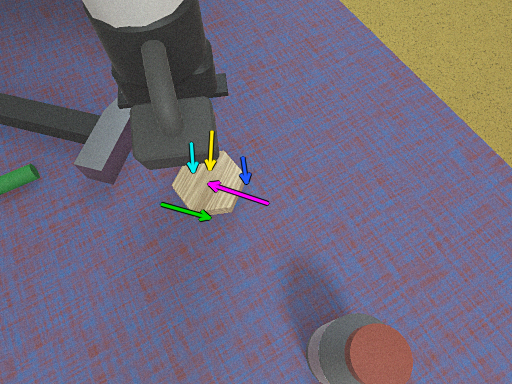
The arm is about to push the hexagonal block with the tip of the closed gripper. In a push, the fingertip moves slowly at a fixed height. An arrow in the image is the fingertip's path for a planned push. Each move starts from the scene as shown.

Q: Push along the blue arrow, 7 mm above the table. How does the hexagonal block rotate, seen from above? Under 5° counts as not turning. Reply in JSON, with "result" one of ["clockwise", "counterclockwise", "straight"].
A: {"result": "clockwise"}

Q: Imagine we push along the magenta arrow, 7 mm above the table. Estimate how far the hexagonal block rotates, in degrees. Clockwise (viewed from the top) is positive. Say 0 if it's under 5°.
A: 0
